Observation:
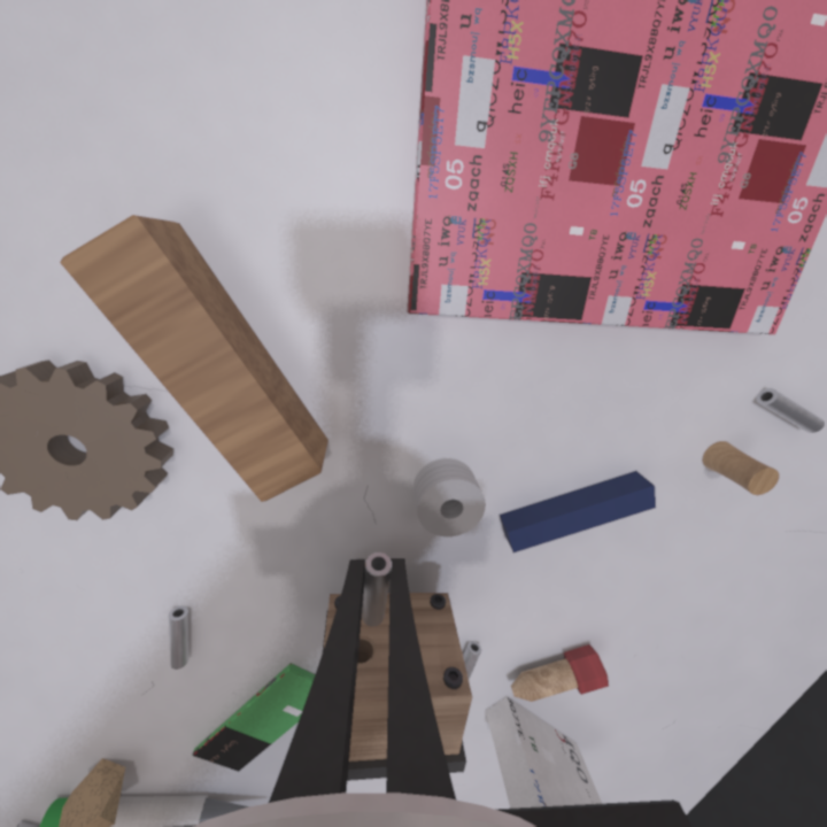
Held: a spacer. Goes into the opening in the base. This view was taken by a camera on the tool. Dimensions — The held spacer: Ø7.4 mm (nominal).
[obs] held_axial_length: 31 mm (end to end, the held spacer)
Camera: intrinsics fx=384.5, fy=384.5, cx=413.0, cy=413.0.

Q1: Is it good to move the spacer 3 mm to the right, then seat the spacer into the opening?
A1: Not yet. That move goes the wrong way. Swing the spacer's tail end 16° away from the viewer, pivoting on its tip. Shift the spacer 3 mm to the left. Then slide it straight in.
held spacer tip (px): (373,615)
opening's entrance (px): (360,649)
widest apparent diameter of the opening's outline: 26 px
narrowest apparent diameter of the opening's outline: 24 px
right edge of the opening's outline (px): (373,649)
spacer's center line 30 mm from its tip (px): (378,565)
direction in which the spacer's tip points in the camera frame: [-0.11, 0.78, 0.61]
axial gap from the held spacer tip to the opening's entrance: 16 mm
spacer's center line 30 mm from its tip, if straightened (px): (379,542)
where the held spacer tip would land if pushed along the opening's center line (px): (370,648)
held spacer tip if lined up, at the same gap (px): (363,615)
